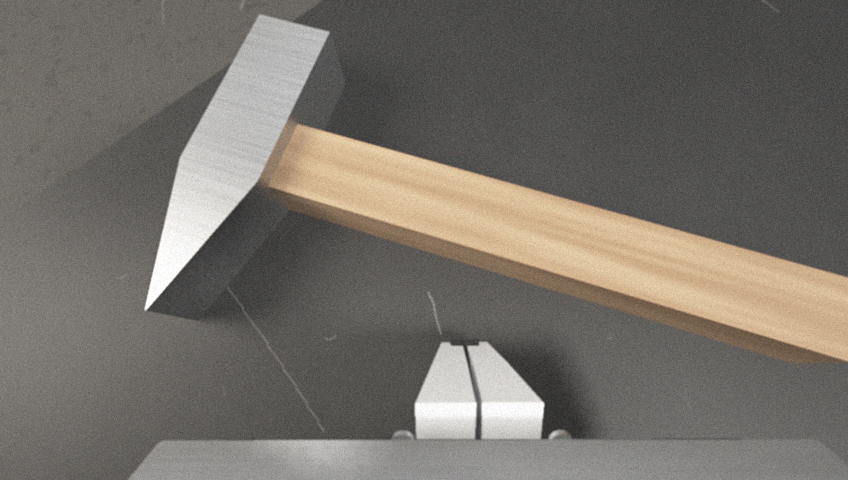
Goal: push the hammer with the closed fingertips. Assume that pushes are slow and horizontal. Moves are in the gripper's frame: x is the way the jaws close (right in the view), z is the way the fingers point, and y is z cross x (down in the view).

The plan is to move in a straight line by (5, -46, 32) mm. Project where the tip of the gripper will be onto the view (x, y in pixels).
(470, 205)

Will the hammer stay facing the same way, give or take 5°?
No.

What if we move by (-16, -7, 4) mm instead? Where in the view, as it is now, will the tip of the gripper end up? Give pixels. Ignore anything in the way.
(417, 334)

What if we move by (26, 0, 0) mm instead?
(542, 359)

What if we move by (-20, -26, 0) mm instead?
(402, 288)
